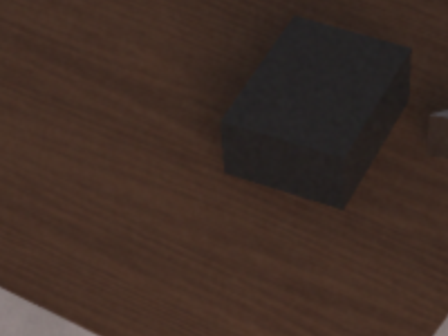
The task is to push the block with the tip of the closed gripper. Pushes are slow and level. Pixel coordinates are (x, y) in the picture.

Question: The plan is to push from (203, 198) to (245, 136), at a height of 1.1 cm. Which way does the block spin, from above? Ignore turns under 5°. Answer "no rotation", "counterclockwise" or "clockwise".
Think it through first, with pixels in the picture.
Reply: In the picture, it goes mostly up.
The center of mass is at (318, 110). Projected to the push's height, it's at (318, 115).
The push's line passes left of the center of mass.
Pushing up, left of the center of mass, turns it clockwise.
Answer: clockwise
